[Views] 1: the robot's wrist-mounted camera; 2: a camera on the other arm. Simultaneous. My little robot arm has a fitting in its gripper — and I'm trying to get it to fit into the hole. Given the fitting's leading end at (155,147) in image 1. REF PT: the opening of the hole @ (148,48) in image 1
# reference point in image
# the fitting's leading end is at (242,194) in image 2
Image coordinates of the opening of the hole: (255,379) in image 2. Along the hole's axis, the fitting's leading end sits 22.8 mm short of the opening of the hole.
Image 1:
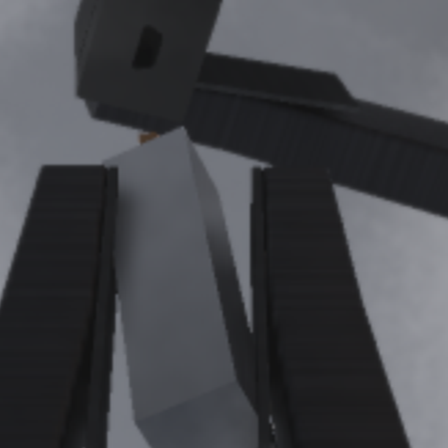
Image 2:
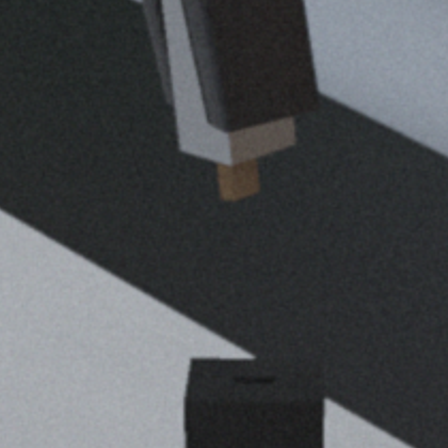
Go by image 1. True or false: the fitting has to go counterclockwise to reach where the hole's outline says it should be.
False.
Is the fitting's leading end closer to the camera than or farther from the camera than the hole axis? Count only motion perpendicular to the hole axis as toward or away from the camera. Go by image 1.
Farther
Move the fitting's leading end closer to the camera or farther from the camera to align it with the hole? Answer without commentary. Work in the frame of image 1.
Closer
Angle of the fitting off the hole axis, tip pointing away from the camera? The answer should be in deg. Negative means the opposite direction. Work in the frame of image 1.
-6
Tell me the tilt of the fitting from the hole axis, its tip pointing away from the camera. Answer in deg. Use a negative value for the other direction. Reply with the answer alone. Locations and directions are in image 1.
-6
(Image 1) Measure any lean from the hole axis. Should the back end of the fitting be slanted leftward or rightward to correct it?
It should be slanted leftward.
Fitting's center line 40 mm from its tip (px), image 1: (201,406)
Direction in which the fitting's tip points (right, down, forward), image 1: [-0.15, -0.54, 0.83]
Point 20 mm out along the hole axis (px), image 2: (255,218)
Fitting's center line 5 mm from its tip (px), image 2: (238,151)
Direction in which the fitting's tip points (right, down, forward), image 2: [0.07, 0.88, 0.46]
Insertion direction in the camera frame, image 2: [-0.01, 0.92, 0.39]
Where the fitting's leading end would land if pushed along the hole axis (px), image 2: (243,379)
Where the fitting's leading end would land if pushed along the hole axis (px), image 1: (145,59)
